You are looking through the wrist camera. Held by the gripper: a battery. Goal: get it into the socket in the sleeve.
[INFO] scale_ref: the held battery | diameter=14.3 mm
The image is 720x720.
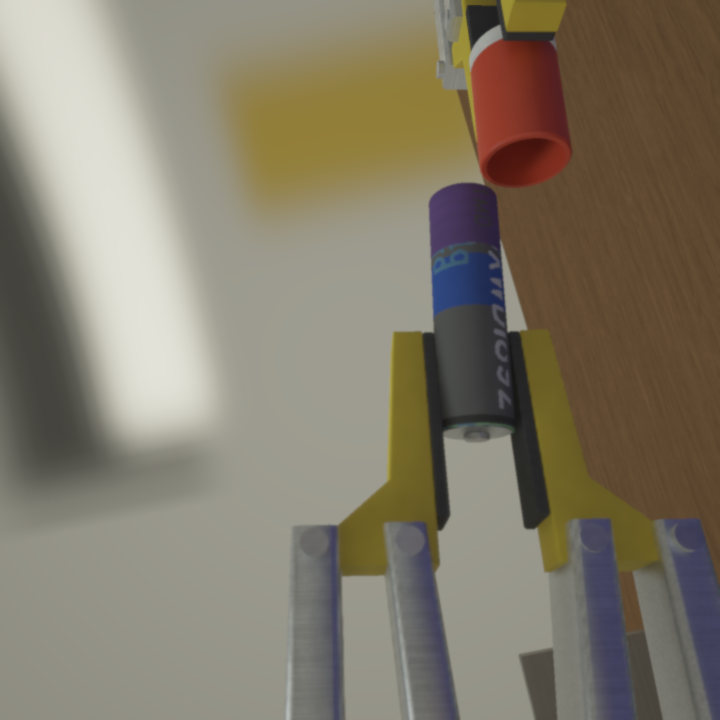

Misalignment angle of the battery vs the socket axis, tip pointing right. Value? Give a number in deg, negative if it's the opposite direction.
1.3

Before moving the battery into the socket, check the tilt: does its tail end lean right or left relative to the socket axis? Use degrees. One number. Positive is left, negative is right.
1.3

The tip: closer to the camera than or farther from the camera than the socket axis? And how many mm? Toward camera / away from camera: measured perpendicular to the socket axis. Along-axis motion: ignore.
9.1 mm farther

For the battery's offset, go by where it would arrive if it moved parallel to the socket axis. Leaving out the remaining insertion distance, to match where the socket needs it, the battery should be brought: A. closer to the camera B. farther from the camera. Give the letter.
A

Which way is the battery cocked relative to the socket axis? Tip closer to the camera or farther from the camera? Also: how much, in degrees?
0.6 degrees farther
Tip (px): (462, 200)
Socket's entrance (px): (525, 163)
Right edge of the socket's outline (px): (565, 156)
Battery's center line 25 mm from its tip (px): (468, 309)
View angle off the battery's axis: 57.5 degrees
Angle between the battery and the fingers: 10.7 degrees
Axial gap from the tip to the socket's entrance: 0.3 mm
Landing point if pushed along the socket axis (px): (462, 199)
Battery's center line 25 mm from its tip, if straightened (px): (471, 309)
